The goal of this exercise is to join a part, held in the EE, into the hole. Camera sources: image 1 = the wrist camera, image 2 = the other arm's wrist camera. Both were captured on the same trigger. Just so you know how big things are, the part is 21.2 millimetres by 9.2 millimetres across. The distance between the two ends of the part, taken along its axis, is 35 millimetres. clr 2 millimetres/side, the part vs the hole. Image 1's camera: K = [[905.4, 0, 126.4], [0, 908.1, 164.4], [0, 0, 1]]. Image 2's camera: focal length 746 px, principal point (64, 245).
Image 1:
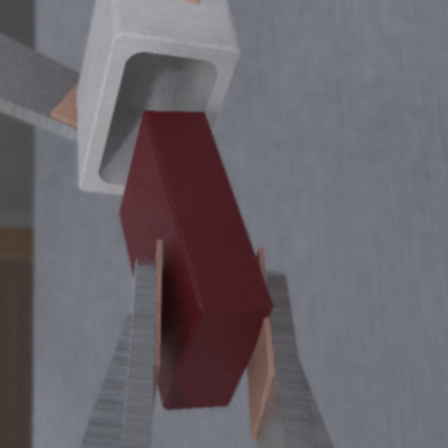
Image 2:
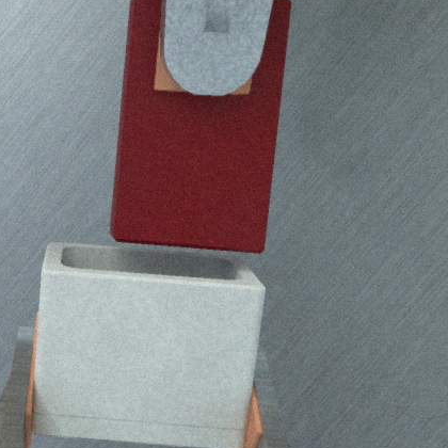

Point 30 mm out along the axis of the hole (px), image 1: (173, 285)

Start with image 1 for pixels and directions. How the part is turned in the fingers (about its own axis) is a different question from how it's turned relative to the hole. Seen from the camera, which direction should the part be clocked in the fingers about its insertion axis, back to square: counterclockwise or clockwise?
counterclockwise

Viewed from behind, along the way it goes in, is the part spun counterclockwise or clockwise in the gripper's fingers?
clockwise
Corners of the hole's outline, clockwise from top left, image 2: (62, 245), (227, 258), (246, 281), (60, 267)
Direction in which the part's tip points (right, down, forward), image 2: [-0.08, 0.99, 0.10]
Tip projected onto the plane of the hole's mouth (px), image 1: (158, 151)
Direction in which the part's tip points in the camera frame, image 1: [-0.17, -0.69, 0.70]

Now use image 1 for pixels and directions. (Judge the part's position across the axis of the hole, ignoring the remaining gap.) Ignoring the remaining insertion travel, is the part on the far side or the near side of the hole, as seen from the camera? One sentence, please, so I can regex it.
It is on the far side.

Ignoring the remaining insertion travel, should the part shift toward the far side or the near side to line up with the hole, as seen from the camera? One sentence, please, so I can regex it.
It should shift toward the near side.
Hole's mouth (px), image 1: (155, 125)
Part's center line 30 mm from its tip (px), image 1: (206, 330)

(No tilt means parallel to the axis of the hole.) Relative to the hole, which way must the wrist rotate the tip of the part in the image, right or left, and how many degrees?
Right, 7 degrees
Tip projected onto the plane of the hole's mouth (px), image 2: (181, 262)
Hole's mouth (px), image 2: (148, 262)
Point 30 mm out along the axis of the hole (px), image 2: (170, 47)

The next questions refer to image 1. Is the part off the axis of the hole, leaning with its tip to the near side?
Yes

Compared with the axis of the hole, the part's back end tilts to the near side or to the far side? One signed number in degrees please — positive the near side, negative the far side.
-3

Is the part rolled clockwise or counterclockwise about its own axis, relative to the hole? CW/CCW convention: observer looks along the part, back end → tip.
Counterclockwise

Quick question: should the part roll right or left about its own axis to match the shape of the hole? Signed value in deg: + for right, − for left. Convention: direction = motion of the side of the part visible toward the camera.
2
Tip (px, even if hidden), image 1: (159, 163)
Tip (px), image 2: (183, 244)
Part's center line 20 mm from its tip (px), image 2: (197, 105)
